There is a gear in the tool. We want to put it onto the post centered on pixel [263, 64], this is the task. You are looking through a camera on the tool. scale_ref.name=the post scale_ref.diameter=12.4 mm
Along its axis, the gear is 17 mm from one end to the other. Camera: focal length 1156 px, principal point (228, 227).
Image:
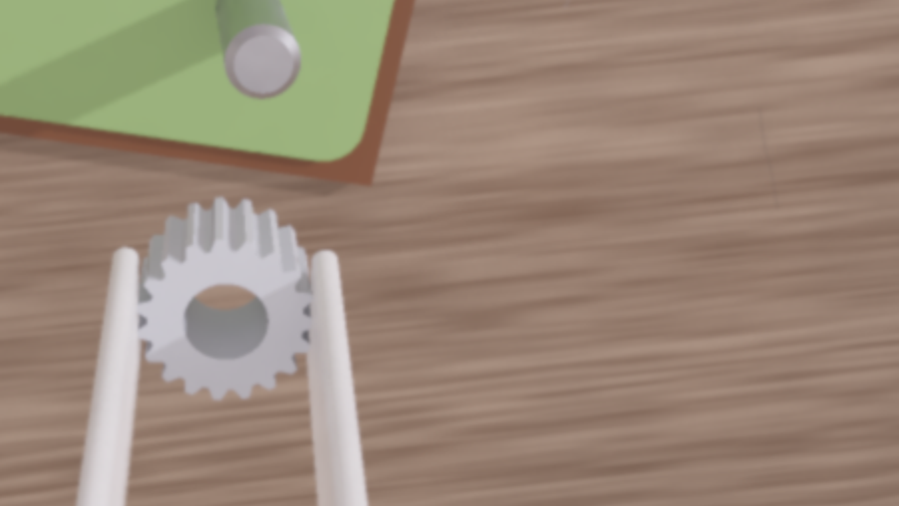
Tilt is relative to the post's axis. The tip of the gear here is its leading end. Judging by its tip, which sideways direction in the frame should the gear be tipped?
Left
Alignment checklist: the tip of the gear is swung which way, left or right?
right
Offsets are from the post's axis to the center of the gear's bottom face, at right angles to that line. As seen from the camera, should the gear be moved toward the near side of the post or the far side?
near
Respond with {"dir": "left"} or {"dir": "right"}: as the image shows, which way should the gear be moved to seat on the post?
{"dir": "right"}
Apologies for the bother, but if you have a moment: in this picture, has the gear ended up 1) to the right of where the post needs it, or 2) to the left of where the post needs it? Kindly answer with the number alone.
2
